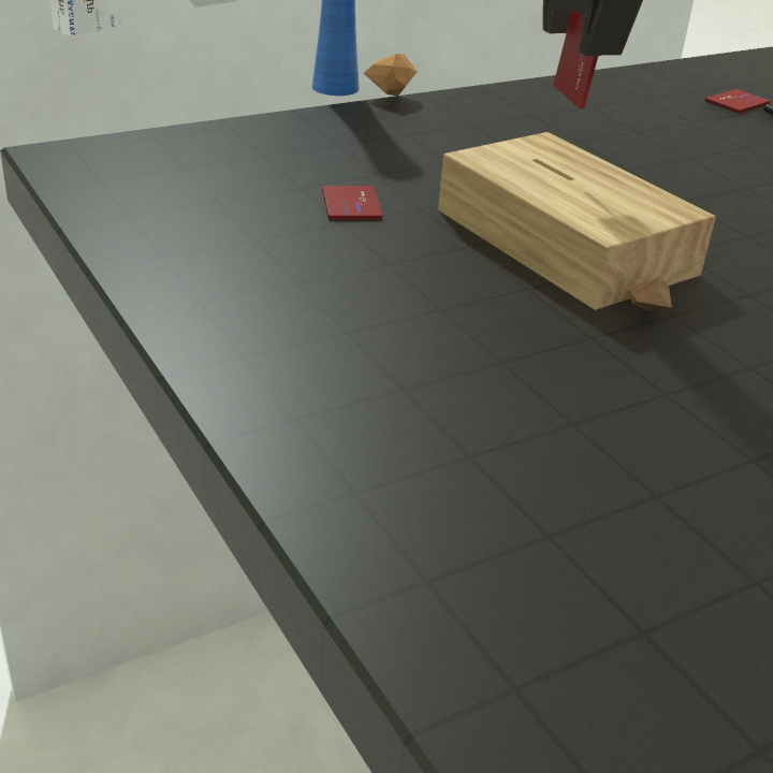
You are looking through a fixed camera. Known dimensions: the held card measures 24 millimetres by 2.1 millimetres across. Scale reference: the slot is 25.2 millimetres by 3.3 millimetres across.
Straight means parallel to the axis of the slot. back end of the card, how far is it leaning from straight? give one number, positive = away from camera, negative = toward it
-2.2°

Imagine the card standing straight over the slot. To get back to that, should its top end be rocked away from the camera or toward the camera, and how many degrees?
Away from the camera, 2.2 degrees.

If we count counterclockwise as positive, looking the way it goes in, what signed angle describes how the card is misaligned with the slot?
-14.0°

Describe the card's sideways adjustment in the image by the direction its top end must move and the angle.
Left, 5.2°

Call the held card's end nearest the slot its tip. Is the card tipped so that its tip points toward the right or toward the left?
Its tip points toward the left.

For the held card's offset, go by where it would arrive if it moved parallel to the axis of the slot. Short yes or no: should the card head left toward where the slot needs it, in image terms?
Yes

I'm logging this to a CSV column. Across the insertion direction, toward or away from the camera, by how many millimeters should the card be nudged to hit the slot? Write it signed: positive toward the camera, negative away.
4

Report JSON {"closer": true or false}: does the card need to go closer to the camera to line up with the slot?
{"closer": true}
